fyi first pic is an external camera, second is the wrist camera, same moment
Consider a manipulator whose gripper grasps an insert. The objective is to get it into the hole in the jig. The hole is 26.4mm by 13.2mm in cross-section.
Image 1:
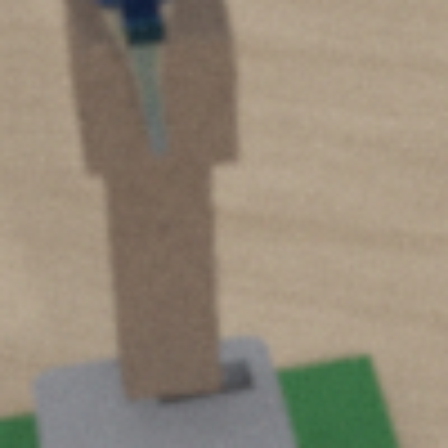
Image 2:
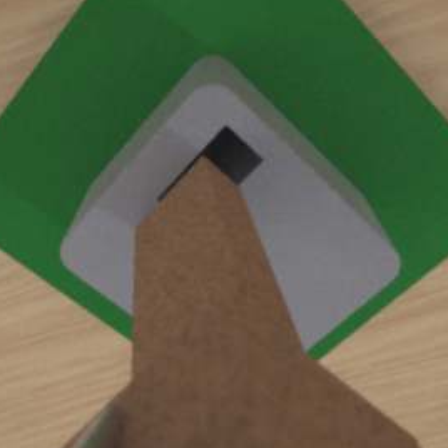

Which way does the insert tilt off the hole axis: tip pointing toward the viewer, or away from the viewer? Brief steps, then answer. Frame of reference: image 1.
If it were straight, the insert would be seen about 51° from end-on
It's seen about 46° from end-on
Its tail end leans 51 - 46 = 5° toward the viewer, so its tip points away from the viewer
Answer: Away
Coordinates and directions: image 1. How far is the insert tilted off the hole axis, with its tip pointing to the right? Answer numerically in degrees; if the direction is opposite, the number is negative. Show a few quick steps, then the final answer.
Tip at (170, 379)
50 mm back along its center line: (161, 238)
If it were straight, that would be at (146, 230)
The difference has a component of 13.5 px to the right
At about 3.91 px/mm, that's 13.5 / 3.91 = 3.5 mm
Its tail end leans asin(3.5 / 50) = 4° that way, so its tip points to the left
Answer: -4
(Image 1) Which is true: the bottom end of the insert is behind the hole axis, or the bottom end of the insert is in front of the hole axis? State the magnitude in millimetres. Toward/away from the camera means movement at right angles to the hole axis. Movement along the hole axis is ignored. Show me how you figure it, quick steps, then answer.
Image 1: tip at (170, 379), hole at (203, 381)
Image 2: tip at (187, 208), hole at (209, 179)
Let g be the gap along the axis, d the offset away from image 1's camera, and s the offset to the right in image 1
s ≈ -8.8 mm
In image 1 it looks 1.9 mm out along the axis: 0.77 g + 0.64 d + 0.01 s = 1.9
In image 2 it looks 7.4 mm out along the axis: 0.34 g - 0.66 d - 0.67 s = 7.4
Solving: g = 3.1 mm, d = -0.7 mm
Answer: In front, 0.7 mm
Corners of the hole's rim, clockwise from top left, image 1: (152, 375), (247, 358), (255, 388), (159, 405)
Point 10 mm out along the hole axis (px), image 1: (199, 353)
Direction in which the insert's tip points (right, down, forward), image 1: [-0.04, 0.68, 0.74]
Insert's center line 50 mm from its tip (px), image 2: (204, 311)
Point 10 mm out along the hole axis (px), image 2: (209, 193)
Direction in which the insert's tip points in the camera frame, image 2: [-0.11, -0.51, 0.85]
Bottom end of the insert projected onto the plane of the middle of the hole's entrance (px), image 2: (187, 204)
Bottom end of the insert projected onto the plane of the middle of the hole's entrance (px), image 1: (171, 388)
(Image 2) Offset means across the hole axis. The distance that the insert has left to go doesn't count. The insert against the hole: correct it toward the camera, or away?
toward the camera
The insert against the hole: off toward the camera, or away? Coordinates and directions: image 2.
away
